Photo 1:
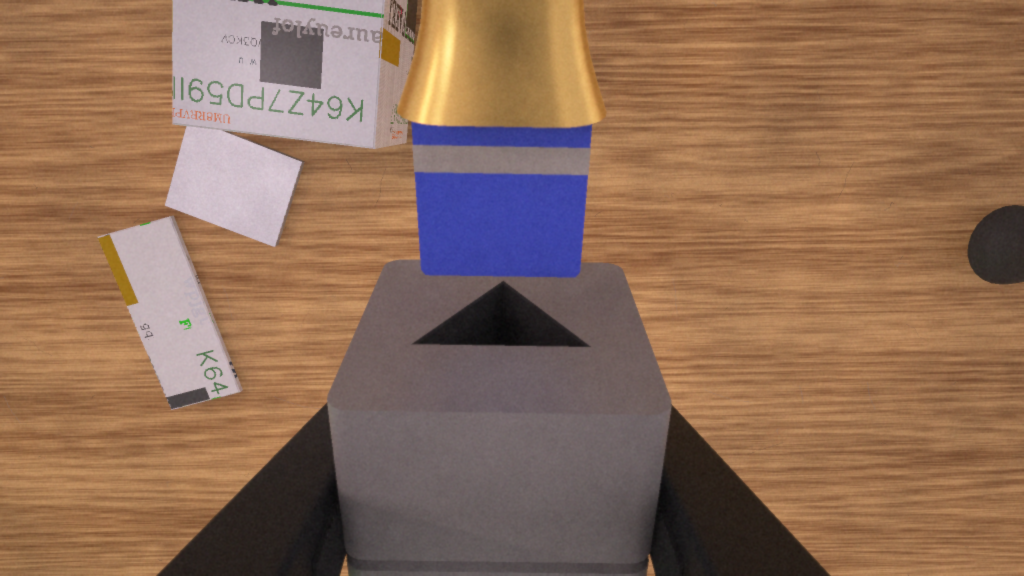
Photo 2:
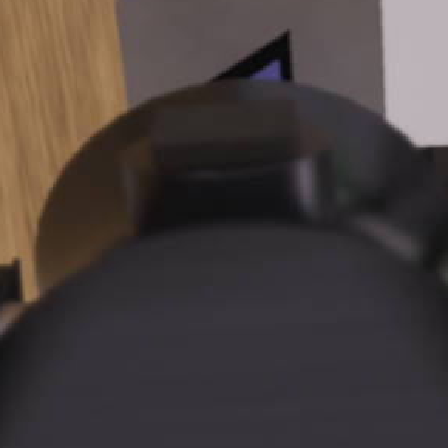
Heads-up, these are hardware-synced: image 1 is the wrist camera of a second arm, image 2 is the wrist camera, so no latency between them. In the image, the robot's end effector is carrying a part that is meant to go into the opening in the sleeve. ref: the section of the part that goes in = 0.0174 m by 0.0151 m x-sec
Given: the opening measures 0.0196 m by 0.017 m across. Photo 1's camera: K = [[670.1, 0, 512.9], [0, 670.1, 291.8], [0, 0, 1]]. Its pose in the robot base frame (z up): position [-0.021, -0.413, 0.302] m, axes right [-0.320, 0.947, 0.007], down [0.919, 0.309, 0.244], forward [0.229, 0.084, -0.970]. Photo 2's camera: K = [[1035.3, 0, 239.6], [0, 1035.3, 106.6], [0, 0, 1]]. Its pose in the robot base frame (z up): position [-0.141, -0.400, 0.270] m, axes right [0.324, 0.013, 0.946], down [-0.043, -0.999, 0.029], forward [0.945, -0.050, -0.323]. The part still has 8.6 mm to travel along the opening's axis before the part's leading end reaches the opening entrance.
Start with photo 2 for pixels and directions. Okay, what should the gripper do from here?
Swing the part's tail end 6° to the left and 2° away from the viewer, pivoting on its tip. Then slide it straight in.
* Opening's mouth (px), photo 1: (502, 321)
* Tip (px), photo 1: (501, 255)
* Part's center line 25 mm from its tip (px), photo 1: (503, 29)
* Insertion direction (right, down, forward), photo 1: [-0.02, 0.90, 0.43]
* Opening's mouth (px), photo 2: (253, 99)
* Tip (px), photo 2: (245, 121)
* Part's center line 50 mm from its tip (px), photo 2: (247, 314)
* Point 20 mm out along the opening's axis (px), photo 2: (237, 152)
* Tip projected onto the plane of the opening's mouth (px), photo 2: (252, 100)
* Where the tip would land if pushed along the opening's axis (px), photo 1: (500, 320)
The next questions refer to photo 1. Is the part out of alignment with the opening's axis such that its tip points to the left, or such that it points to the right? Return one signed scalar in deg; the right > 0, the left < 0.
0
